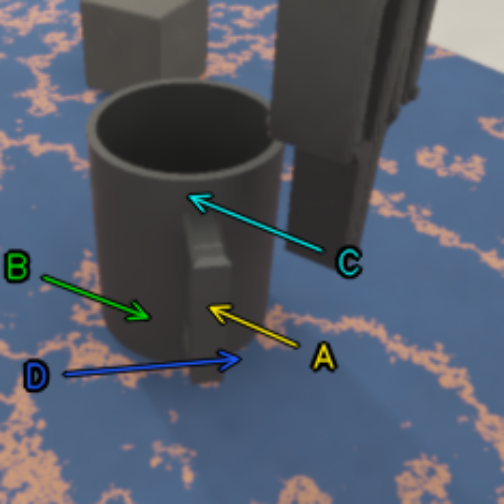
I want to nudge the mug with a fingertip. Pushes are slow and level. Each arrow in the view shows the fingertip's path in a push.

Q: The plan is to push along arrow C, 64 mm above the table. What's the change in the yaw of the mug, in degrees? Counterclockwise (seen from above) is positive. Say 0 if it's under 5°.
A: 0
